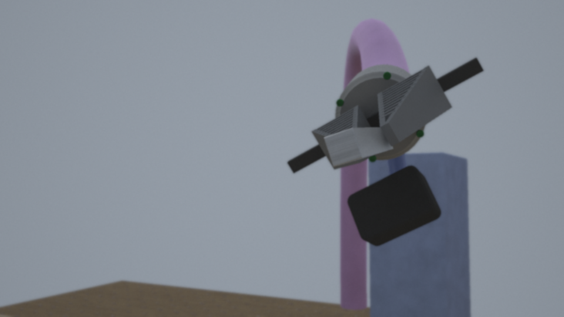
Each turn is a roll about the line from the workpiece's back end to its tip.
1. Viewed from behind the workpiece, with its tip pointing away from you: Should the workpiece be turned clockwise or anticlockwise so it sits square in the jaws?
clockwise

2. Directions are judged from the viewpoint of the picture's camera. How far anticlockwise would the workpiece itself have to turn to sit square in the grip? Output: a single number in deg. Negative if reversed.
10
